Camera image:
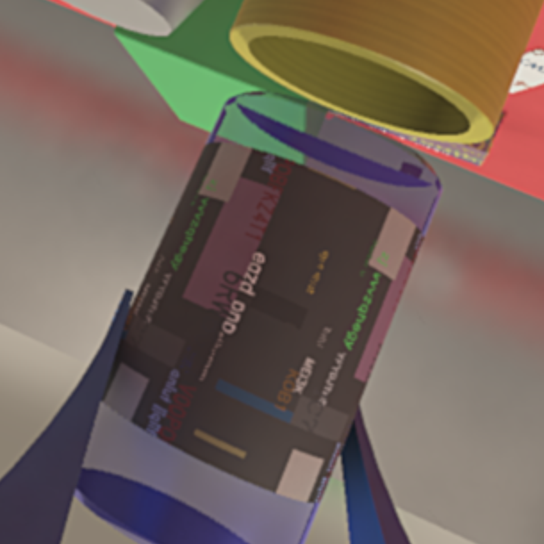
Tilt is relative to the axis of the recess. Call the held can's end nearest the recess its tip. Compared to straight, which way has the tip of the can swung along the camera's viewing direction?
Away from the camera

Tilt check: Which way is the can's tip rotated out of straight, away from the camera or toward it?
The tip is rotated 5.1° away from the camera.

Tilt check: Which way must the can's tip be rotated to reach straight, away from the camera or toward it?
The tip must be rotated 5.1° toward the camera.
